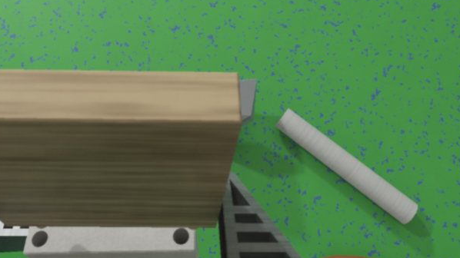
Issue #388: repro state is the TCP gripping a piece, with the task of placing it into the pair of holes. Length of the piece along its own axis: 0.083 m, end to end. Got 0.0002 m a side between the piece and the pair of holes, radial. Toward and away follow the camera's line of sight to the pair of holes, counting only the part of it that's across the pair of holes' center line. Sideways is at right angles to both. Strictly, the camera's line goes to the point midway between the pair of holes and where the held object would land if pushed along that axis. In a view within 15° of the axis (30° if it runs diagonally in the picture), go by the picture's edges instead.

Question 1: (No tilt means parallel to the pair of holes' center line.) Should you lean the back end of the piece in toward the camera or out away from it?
away
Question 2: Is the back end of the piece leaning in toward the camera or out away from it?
toward
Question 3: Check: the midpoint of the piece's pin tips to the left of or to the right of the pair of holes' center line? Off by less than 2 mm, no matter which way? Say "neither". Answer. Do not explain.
right
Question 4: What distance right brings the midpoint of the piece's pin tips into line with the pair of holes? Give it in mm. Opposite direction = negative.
-4
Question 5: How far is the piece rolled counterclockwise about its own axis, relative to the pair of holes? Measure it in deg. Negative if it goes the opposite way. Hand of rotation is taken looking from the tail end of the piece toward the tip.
0
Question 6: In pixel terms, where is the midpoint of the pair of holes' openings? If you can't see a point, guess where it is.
[109, 237]
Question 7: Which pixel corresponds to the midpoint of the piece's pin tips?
[118, 221]
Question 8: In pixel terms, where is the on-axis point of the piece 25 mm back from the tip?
[108, 197]
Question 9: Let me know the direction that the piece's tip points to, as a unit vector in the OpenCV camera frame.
[-0.02, 0.58, 0.82]
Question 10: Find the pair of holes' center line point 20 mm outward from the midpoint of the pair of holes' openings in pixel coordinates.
[97, 212]
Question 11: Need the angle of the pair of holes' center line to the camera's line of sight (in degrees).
23
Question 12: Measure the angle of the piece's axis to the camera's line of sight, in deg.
16
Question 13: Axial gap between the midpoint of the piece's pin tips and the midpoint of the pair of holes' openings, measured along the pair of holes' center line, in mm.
10 mm
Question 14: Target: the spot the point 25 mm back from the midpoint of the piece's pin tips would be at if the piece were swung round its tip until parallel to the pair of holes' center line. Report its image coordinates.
[102, 185]
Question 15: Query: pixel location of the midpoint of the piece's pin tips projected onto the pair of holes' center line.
[103, 225]
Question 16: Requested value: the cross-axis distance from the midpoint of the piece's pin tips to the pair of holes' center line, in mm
5
